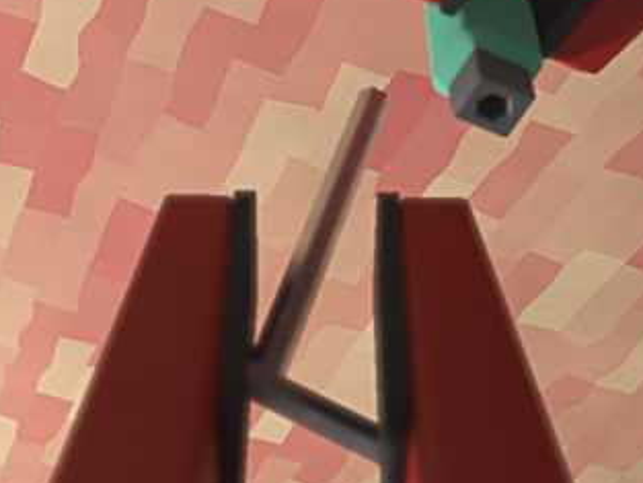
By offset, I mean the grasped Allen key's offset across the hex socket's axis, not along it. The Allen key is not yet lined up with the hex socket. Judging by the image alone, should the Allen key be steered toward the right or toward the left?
Toward the right

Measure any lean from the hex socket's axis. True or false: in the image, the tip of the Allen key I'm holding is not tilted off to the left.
True

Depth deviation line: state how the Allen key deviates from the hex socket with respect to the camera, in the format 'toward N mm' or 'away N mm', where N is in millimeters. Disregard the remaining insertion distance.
toward 4.5 mm

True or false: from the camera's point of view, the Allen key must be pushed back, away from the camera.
True

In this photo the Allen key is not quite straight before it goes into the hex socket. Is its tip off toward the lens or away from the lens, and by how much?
Toward the lens, 7°

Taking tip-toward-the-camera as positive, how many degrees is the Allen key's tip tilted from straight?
7 degrees
